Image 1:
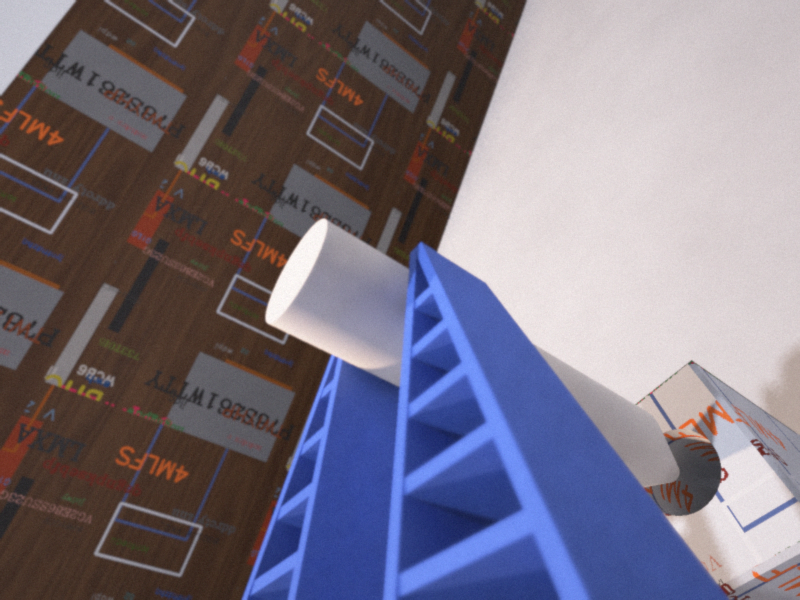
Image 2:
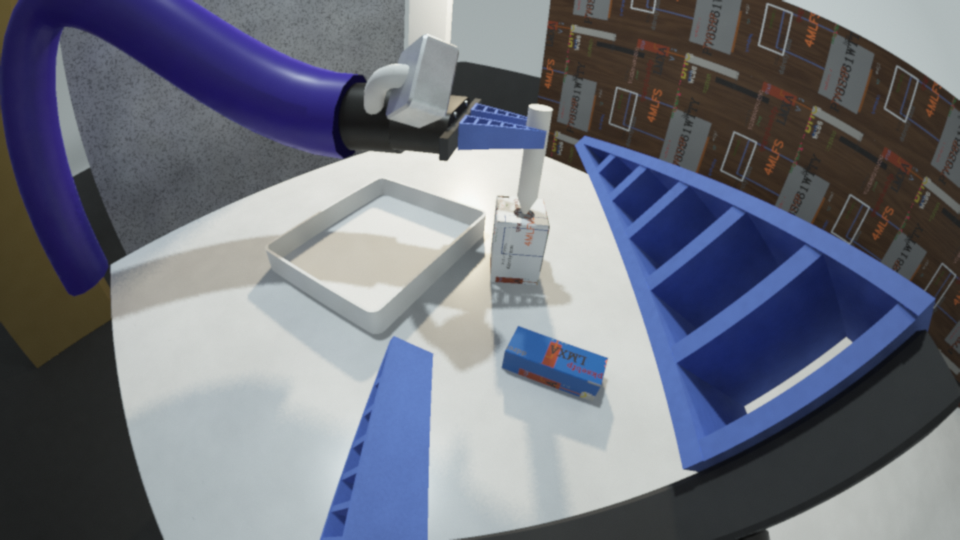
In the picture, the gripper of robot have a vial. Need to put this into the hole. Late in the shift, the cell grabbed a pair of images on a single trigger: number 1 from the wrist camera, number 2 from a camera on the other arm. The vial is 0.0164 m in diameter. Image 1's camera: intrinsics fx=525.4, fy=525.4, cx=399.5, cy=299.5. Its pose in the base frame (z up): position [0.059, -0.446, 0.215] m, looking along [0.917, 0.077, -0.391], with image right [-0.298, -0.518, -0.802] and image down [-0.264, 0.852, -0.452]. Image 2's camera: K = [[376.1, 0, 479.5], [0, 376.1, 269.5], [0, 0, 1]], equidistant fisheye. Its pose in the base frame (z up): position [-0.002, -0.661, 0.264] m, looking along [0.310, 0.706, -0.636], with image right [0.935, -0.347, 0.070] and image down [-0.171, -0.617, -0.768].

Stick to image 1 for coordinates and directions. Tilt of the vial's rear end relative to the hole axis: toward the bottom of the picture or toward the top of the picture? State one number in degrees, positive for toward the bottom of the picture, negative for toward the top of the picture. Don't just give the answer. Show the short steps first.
Tip at [669, 472]
50 mm back along its center line: [487, 374]
If it were straight, that would be at [487, 374]
The difference has a component of 0.2 px toward the top of the picture
At about 6.05 px/mm, that's 0.2 / 6.05 = 0.0 mm
Its rear end leans asin(0.0 / 50) = 0° that way
Answer: 0

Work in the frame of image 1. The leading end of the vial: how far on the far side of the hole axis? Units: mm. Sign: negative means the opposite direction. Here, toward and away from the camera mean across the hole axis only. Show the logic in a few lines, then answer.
Image 1: tip at [669, 472], hole at [677, 470]
Image 2: tip at [524, 212], hole at [524, 213]
Let g be the gap along the axis, d the offset away from image 1's camera, and s the offset downward in image 1
s ≈ 1.0 mm
In image 1 it looks 1.0 mm out along the axis: 0.58 g + 0.82 d - 0.01 s = 1.0
In image 2 it looks 0.9 mm out along the axis: 0.86 g + 0.31 d + 0.4 s = 0.9
Solving: g = 0.2 mm, d = 1.1 mm
Answer: 1.1

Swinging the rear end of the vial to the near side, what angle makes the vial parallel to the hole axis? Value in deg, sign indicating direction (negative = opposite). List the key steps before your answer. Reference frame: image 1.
If it were straight, the vial would be seen about 36° from end-on
It's seen about 36° from end-on
Its rear end leans 36 - 36 = 0°
Answer: 0

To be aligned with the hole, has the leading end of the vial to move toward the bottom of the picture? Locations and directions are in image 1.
No
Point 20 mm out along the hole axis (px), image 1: [612, 435]
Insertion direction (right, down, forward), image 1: [0.80, 0.45, 0.39]
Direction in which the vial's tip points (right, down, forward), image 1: [0.80, 0.45, 0.39]
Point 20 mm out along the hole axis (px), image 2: [527, 191]
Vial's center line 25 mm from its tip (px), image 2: [529, 184]
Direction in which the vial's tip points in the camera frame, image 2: [-0.07, 0.77, 0.64]
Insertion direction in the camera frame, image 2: [-0.07, 0.77, 0.64]
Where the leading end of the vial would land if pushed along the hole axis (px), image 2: [524, 212]
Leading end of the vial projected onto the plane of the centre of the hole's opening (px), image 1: [670, 472]
